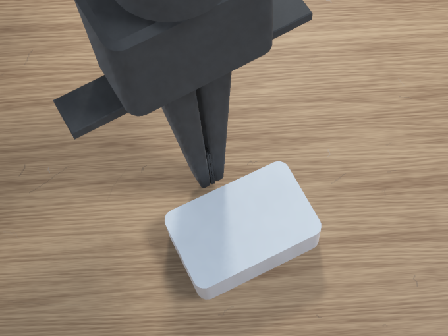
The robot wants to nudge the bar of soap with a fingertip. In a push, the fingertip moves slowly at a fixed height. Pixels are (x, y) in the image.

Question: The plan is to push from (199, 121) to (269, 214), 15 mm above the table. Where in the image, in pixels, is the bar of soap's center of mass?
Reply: (243, 229)

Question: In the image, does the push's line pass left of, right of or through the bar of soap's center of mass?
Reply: Right of it

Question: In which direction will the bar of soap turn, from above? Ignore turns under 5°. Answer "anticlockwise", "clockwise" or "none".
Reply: clockwise
